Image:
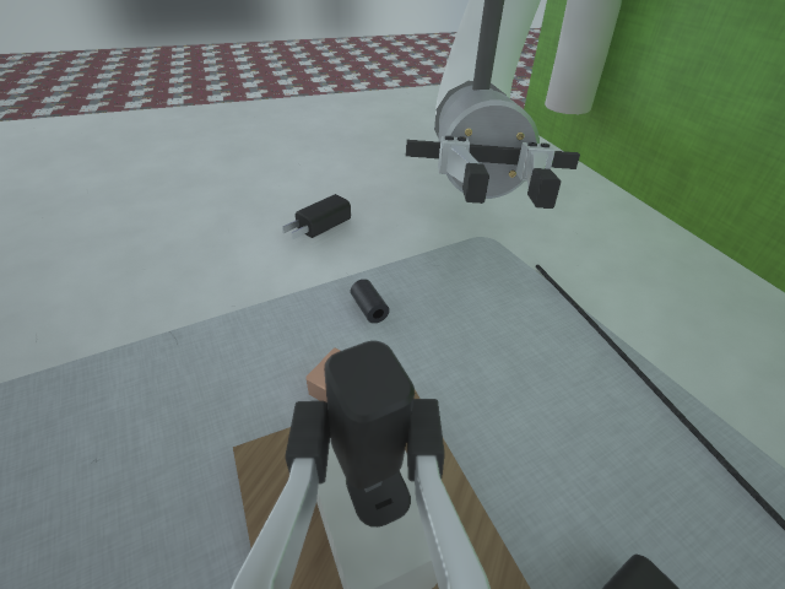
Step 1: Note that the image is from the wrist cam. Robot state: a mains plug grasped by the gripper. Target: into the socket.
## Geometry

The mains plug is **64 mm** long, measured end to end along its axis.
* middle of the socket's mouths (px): [377, 488]
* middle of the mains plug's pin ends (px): [365, 471]
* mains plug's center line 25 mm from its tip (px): [366, 441]
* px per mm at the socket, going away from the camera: 2.5
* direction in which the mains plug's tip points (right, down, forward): [-0.06, 0.70, 0.71]
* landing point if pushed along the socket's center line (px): [366, 487]
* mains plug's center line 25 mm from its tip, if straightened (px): [364, 435]
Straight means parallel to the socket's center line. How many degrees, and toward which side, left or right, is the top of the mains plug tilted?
2 degrees, right
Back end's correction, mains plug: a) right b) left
b
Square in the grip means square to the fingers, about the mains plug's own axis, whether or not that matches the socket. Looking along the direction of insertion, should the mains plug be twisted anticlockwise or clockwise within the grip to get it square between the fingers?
clockwise
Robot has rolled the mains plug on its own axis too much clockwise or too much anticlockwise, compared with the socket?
anticlockwise
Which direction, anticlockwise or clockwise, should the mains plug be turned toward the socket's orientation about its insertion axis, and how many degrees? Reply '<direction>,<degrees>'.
clockwise,4
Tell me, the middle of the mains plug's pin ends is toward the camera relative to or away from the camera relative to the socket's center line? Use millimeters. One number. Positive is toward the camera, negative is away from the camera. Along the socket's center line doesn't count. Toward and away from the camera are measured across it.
-0.8
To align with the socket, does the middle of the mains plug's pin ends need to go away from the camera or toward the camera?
toward
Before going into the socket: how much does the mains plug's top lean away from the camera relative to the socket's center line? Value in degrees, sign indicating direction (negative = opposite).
-5
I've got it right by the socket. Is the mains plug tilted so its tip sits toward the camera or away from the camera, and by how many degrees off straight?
Tip away from the camera, 5°
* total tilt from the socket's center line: 5°
